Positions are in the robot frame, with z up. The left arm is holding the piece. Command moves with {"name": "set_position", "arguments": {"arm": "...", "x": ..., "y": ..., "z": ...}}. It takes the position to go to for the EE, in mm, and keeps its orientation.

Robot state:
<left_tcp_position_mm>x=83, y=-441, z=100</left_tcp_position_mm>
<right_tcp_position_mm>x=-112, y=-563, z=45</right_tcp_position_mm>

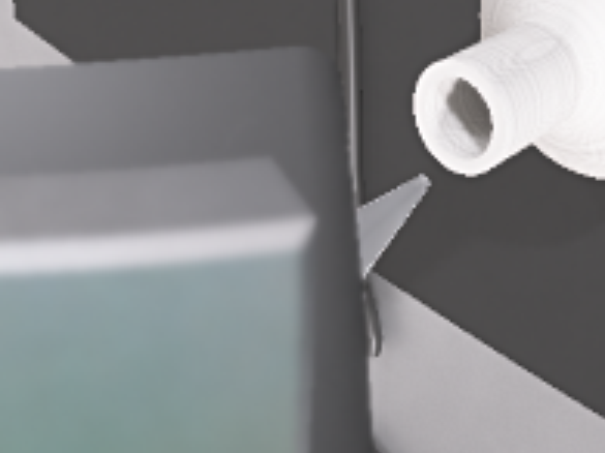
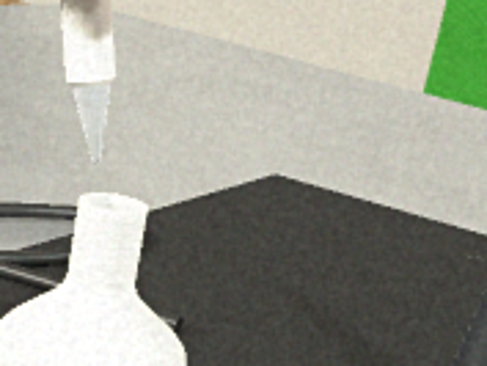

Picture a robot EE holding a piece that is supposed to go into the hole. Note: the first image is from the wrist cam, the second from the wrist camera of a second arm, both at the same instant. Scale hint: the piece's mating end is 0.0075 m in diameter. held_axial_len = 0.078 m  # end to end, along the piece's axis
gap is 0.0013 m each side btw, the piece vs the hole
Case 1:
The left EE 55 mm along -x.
{"name": "set_position", "arguments": {"arm": "left", "x": 28, "y": -441, "z": 100}}
